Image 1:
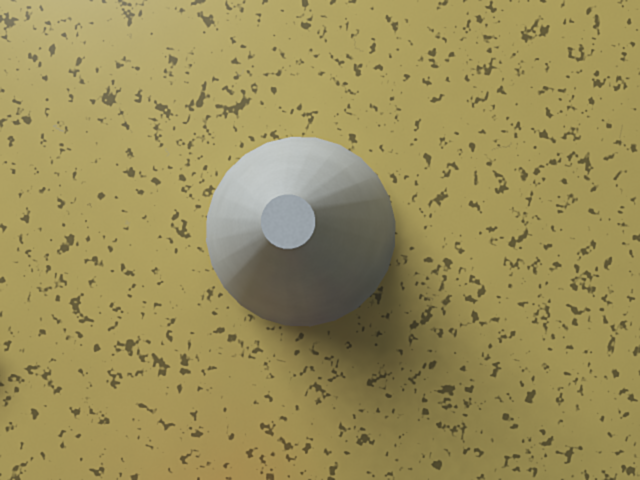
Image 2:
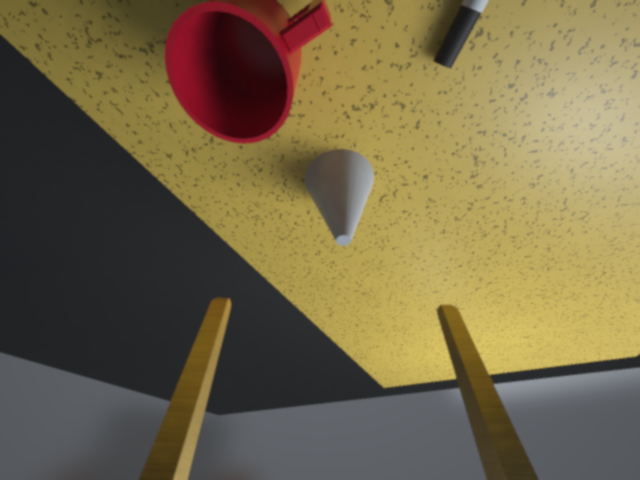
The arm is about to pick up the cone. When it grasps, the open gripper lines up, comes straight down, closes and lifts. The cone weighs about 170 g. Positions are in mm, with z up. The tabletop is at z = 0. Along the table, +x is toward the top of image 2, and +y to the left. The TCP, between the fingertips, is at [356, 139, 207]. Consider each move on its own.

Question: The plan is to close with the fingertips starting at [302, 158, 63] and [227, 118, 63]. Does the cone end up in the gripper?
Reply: No

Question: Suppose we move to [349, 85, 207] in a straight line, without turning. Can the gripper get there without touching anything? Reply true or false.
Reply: true

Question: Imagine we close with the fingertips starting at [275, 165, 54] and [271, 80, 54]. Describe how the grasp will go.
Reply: It's held firmly, and lifts cleanly.

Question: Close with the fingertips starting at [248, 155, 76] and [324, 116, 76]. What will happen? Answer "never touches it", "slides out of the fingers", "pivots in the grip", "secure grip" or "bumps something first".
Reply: slides out of the fingers

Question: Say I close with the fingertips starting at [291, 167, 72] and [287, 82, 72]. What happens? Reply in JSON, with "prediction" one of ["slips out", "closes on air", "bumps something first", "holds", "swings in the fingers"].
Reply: {"prediction": "slips out"}

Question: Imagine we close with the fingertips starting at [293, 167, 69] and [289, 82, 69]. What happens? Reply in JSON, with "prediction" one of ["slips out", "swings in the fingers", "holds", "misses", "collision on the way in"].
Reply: {"prediction": "slips out"}

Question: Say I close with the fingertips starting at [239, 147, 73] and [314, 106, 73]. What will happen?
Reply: It's held firmly, and lifts cleanly.

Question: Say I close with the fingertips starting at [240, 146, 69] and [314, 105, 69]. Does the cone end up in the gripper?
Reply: Yes.

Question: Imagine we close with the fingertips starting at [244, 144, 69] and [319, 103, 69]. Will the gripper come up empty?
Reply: No.

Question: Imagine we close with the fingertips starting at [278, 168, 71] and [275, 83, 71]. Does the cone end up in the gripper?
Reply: Yes.

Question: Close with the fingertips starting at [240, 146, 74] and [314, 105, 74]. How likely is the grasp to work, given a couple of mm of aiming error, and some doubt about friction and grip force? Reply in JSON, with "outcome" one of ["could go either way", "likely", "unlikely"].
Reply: {"outcome": "likely"}
